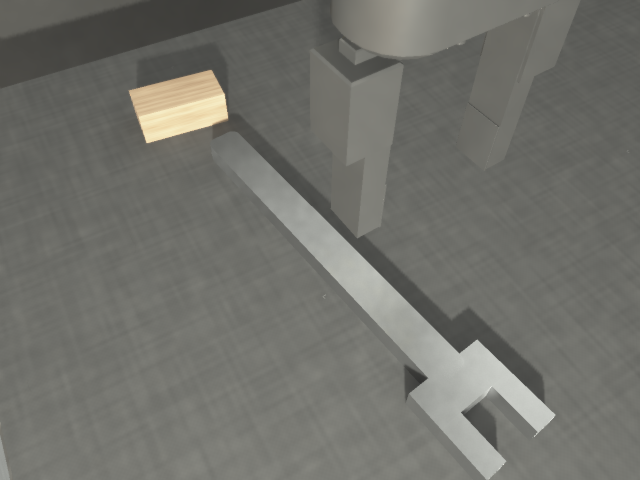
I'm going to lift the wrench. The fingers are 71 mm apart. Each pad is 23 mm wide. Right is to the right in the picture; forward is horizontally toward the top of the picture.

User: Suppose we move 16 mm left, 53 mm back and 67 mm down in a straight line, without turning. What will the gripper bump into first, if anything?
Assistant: Nothing
